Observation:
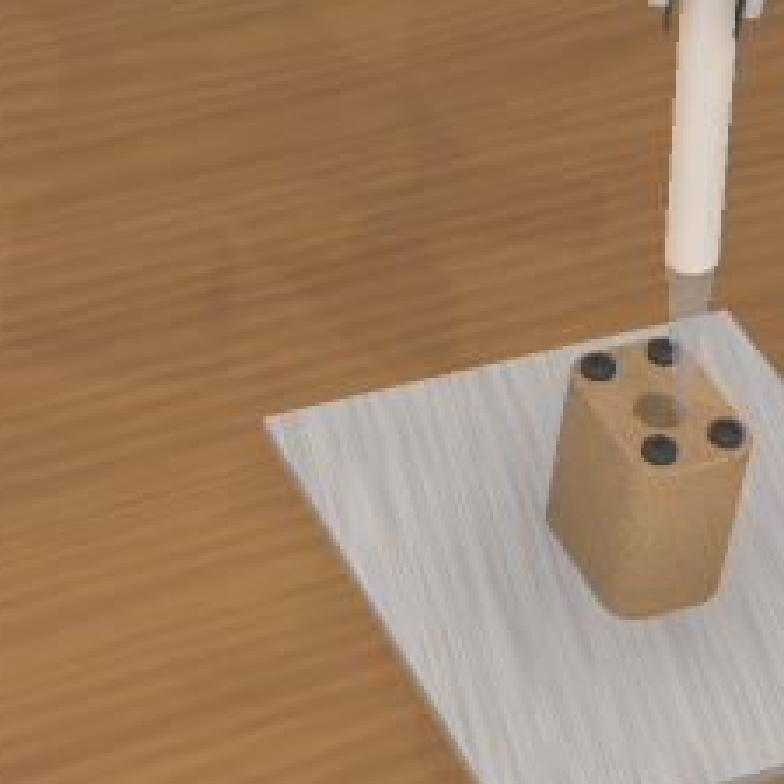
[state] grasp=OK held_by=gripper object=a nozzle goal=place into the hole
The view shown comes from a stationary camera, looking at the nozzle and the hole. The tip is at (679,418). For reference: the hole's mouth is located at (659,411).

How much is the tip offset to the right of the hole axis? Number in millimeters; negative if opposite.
3.9

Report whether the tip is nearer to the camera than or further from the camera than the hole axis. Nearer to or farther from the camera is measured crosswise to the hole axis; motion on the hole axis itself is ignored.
nearer

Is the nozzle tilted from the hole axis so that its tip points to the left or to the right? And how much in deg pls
6 degrees right

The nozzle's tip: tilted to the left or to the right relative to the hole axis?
right
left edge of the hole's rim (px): (633,406)
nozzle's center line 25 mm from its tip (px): (687,313)
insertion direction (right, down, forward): [-0.05, 0.71, 0.70]
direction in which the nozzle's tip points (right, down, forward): [0.05, 0.73, 0.69]

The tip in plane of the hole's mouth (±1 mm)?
yes
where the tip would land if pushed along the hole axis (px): (679,420)
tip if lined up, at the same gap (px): (659,409)
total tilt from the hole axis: 6 degrees
